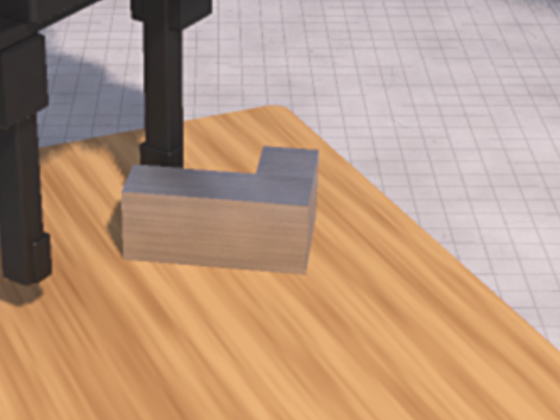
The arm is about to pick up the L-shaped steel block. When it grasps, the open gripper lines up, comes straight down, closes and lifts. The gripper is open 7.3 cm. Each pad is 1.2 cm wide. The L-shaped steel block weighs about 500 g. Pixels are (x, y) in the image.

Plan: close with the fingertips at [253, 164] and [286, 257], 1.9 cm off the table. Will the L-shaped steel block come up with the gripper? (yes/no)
yes
